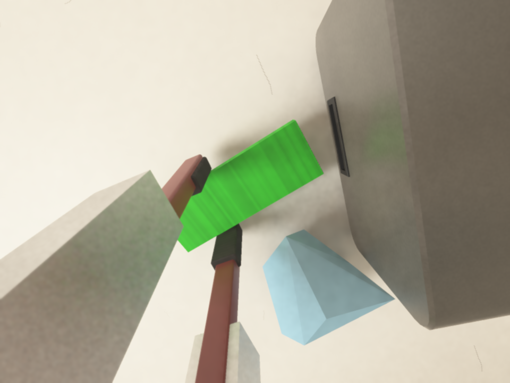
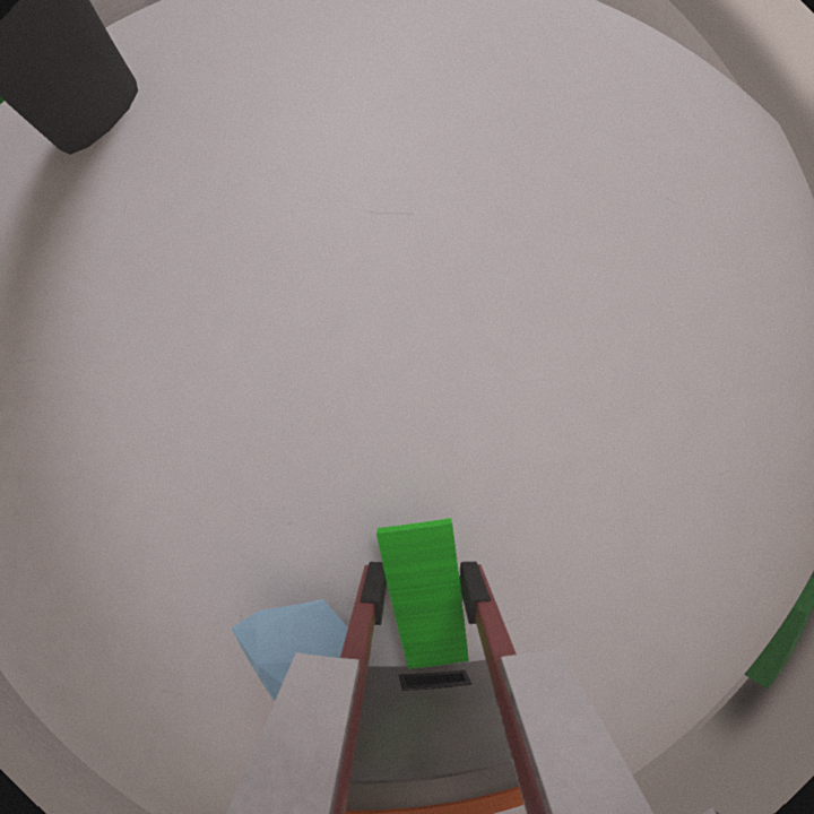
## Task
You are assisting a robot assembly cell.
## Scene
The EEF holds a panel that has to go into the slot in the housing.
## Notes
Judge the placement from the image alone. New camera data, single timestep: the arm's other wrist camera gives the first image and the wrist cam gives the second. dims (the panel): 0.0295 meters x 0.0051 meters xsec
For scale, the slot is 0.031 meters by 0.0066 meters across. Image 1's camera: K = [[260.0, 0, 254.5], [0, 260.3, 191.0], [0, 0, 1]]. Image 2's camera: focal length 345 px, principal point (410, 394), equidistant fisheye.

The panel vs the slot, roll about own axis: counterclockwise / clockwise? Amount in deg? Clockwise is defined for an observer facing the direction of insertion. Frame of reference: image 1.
11° clockwise
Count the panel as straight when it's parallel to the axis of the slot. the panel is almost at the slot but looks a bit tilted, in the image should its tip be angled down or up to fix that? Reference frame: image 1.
its tip should be angled down.
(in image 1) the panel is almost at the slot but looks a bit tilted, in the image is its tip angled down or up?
its tip is angled up.
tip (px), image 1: (309, 146)
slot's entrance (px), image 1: (336, 138)
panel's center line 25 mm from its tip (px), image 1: (263, 174)
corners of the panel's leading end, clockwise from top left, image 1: (293, 119), (295, 120), (324, 173), (320, 170)
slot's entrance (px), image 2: (435, 679)
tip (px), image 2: (438, 662)
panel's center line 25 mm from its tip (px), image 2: (432, 628)
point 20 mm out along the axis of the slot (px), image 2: (442, 653)
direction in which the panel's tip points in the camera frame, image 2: [0.15, 0.99, 0.07]
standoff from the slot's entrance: 13.2 mm
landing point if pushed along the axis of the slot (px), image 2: (433, 678)
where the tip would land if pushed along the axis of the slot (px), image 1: (336, 139)
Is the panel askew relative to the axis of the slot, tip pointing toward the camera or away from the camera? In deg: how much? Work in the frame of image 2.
8° away
